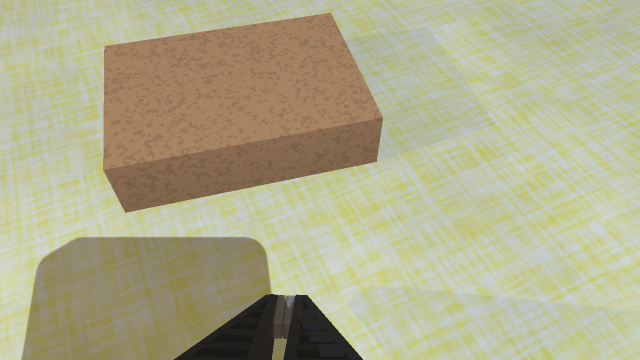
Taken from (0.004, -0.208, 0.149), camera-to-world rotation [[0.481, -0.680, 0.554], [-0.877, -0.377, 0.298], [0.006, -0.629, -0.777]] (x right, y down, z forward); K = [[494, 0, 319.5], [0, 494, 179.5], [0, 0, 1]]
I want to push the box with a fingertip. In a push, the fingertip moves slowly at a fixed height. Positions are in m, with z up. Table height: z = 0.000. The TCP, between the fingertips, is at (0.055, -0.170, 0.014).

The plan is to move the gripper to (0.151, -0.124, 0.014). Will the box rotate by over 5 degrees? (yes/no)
yes
